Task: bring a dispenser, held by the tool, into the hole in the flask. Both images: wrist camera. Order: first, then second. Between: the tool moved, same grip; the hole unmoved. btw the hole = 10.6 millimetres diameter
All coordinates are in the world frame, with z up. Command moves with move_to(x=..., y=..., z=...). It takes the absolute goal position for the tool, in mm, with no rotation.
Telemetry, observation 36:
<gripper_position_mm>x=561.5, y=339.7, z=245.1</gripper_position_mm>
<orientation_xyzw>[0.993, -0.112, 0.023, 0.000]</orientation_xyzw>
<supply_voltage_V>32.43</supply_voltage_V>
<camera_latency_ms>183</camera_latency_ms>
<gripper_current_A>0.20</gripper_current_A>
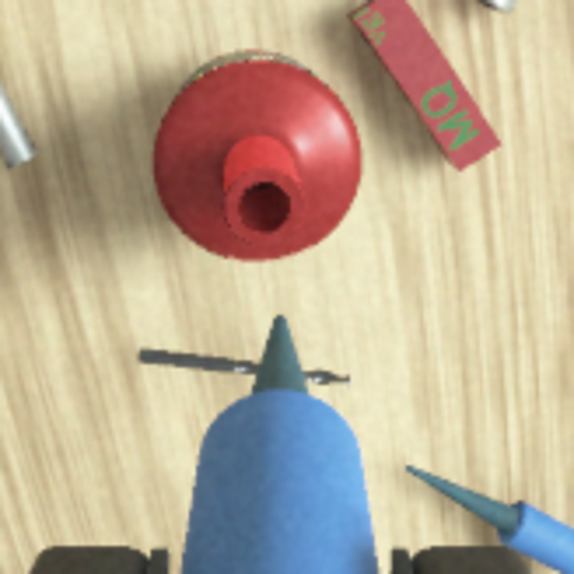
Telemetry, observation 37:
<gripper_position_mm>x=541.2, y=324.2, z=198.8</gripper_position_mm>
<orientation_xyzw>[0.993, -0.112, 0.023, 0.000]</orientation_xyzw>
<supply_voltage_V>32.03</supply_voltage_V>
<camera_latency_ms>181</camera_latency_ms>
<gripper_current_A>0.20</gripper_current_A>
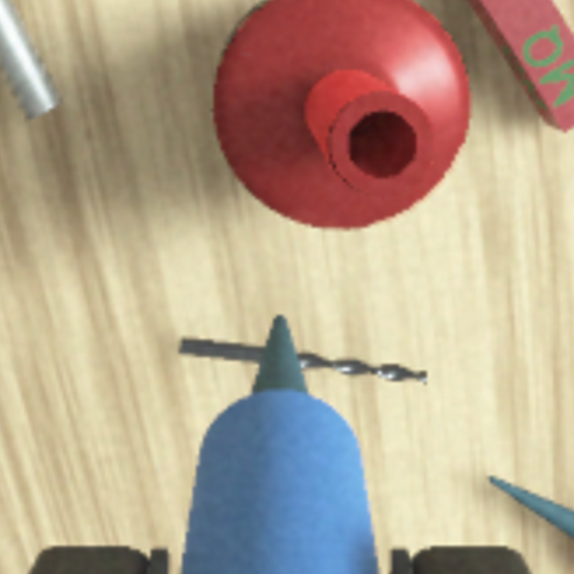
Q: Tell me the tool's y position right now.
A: 324.2
